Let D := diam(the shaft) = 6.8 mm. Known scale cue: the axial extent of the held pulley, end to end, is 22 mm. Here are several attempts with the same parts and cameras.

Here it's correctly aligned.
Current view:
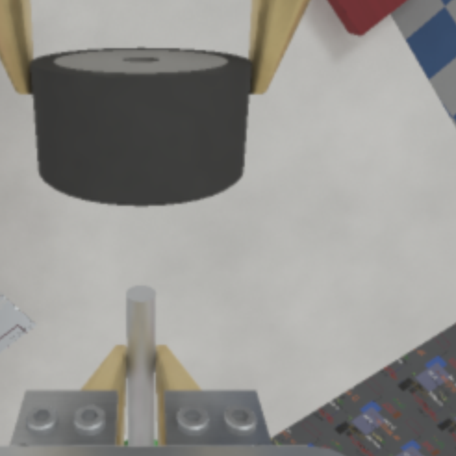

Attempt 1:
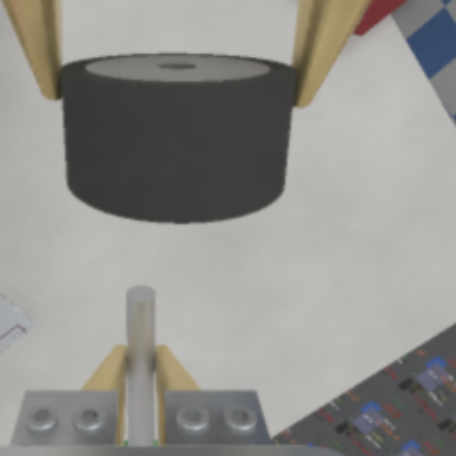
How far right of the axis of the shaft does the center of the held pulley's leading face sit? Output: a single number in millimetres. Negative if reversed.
6.6
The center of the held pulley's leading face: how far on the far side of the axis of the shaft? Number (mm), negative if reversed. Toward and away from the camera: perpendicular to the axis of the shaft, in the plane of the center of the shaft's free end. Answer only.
-6.2
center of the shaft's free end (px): [141, 293]
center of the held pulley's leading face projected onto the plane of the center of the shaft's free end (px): [171, 309]

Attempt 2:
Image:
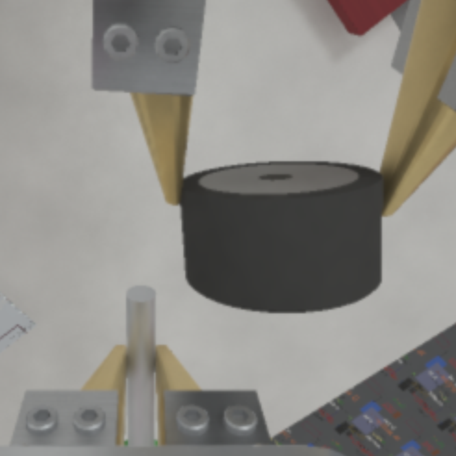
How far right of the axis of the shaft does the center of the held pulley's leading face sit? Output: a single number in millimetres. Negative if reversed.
30.1
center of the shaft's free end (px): [141, 293]
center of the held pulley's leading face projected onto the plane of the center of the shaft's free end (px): [277, 294]

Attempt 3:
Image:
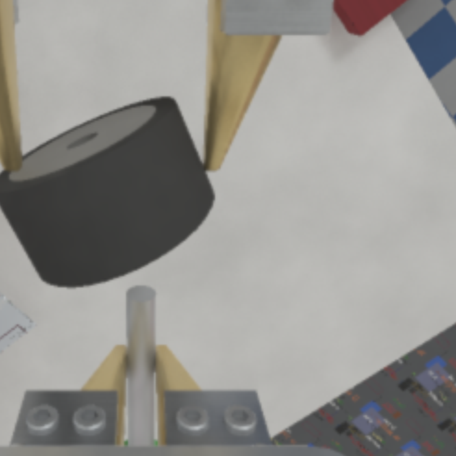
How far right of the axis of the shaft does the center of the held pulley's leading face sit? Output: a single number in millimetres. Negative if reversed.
-3.2
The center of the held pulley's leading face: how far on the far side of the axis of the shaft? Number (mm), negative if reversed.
1.0
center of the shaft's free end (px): [141, 293]
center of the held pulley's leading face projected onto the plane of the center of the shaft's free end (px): [126, 291]

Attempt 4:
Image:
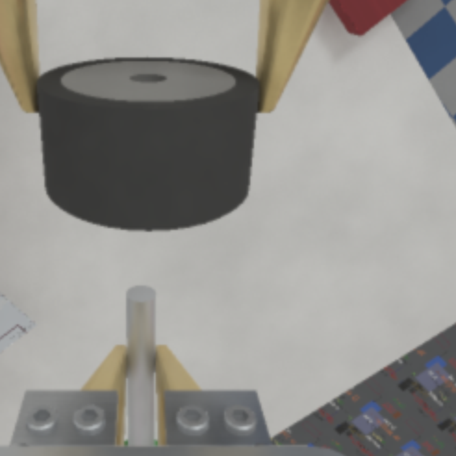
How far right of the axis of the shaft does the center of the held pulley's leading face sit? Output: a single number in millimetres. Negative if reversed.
1.2
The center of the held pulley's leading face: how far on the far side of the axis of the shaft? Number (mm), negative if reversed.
-0.6
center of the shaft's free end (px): [141, 293]
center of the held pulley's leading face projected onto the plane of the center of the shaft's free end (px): [146, 294]

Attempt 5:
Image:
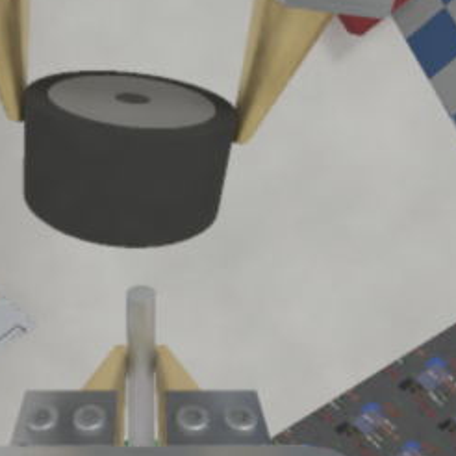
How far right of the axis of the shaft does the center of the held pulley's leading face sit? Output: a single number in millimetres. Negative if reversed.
-4.0
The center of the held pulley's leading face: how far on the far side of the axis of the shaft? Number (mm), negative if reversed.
2.5
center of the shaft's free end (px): [141, 293]
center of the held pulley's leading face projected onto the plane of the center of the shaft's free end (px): [123, 287]

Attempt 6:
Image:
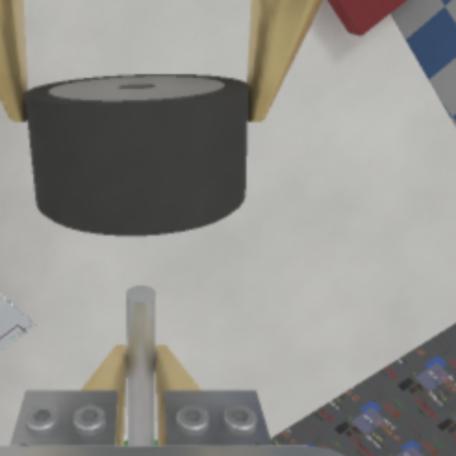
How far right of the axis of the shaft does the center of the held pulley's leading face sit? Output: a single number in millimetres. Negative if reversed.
-0.1
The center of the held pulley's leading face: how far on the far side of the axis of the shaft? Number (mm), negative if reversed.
-4.1
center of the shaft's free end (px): [141, 293]
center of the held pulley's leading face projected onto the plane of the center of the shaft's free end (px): [140, 303]

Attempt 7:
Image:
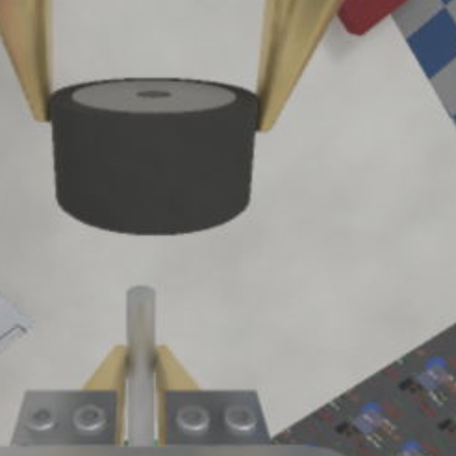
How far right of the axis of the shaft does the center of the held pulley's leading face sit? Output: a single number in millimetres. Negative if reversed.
2.5
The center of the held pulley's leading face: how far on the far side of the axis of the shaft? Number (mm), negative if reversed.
3.6
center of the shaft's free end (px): [141, 293]
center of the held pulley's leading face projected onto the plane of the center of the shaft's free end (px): [151, 284]
